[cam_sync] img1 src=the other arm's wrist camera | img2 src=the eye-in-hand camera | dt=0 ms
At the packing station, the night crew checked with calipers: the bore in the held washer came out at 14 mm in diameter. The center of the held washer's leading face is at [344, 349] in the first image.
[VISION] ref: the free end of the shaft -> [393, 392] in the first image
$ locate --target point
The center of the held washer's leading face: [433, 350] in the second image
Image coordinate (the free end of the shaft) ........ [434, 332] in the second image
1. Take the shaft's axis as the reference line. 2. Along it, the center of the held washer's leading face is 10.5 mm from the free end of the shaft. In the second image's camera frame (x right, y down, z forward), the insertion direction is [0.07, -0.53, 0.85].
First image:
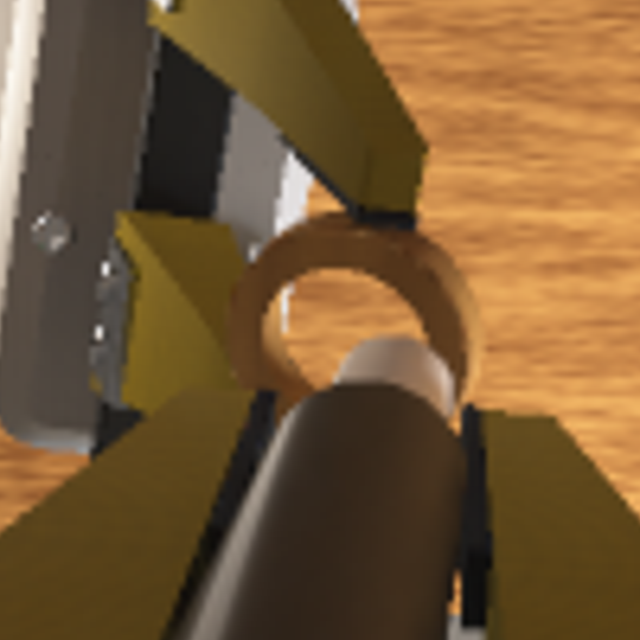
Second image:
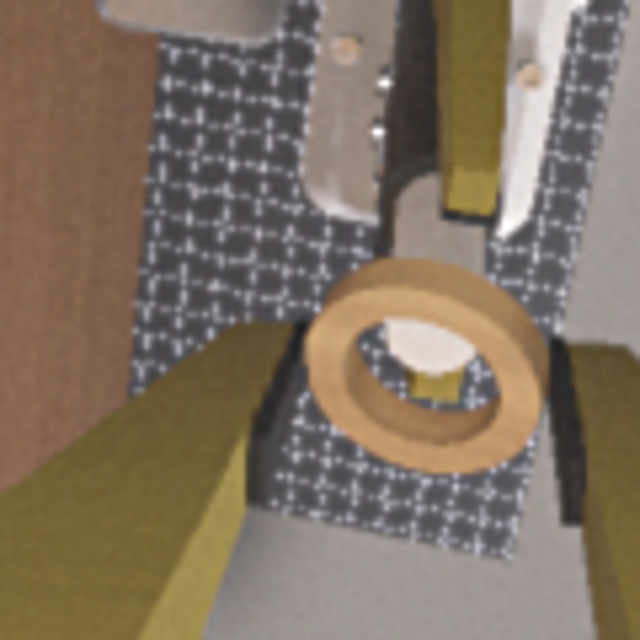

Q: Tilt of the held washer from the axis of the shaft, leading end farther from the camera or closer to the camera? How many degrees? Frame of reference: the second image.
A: 10° closer

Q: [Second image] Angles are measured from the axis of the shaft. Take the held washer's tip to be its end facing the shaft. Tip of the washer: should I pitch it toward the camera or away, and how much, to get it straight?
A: Away, 10°

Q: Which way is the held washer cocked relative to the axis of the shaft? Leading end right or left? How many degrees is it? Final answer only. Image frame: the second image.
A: 14° right

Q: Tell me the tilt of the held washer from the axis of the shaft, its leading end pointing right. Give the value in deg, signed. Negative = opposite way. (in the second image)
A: 14

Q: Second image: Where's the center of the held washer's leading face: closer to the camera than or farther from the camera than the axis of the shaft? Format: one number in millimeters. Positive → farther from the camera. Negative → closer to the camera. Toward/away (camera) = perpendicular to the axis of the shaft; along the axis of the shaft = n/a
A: -5

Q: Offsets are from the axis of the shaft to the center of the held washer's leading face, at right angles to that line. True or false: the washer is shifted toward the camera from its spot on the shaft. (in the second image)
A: True
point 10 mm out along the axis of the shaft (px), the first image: [402, 362]
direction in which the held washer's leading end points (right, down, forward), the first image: [-0.33, 0.41, -0.85]
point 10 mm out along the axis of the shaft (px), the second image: [431, 393]
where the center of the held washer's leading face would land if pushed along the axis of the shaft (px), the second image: [436, 288]
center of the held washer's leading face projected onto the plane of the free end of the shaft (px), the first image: [331, 379]
